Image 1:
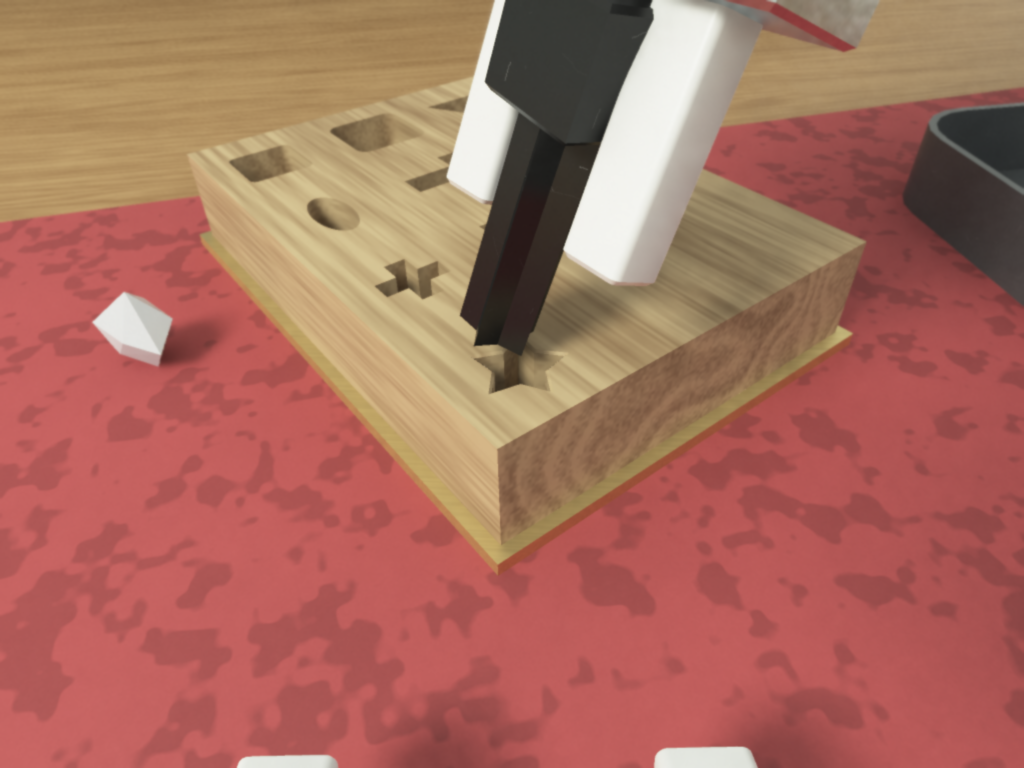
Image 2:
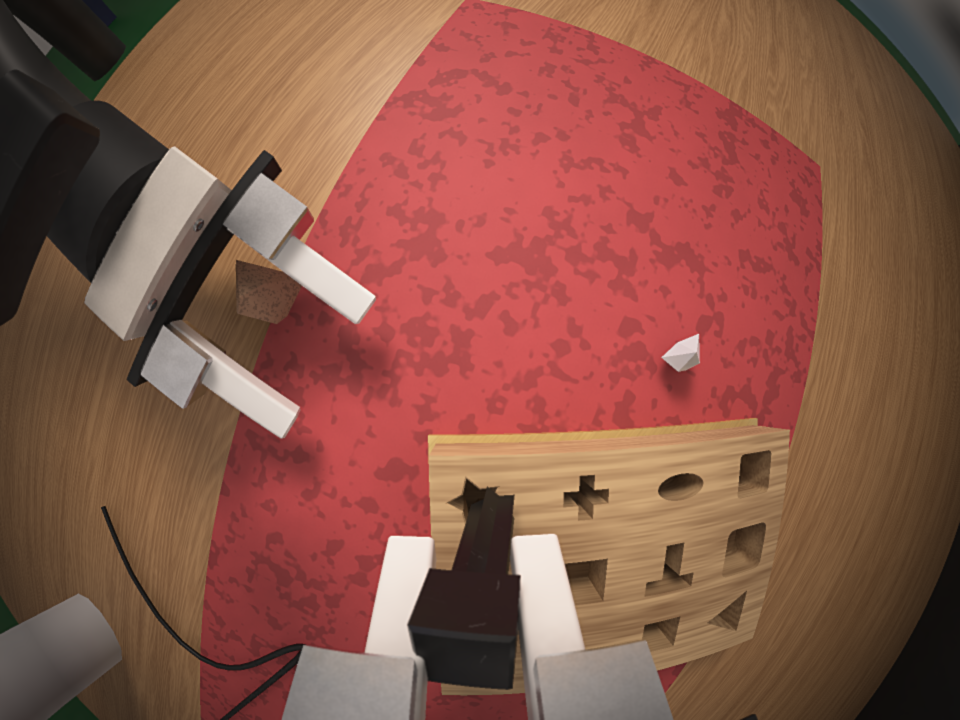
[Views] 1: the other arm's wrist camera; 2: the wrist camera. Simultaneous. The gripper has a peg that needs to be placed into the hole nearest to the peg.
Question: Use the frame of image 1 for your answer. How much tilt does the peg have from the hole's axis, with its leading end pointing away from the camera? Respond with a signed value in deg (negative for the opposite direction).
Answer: -1
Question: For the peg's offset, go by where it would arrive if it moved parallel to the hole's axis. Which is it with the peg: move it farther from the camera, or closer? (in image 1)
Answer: Move it closer to the camera, 5.2 mm.
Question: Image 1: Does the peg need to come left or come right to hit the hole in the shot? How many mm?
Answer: Right, 4.5 mm
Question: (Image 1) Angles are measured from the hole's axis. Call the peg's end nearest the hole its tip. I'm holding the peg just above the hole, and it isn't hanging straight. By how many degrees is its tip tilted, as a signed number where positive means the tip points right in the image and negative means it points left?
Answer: -17°
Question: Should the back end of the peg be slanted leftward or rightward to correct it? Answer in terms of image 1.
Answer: It should be slanted leftward.
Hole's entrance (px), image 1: [519, 364]
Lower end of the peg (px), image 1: [497, 331]
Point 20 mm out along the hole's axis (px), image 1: [518, 282]
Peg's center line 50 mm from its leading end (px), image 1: [577, 92]
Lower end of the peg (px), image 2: [495, 505]
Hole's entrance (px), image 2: [475, 503]
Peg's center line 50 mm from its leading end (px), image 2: [473, 611]
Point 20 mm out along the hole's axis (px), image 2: [476, 522]
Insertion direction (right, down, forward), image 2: [-0.02, 0.06, 1.00]
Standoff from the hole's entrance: 4.8 mm
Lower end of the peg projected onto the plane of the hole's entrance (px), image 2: [494, 501]
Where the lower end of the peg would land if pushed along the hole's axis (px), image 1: [497, 349]
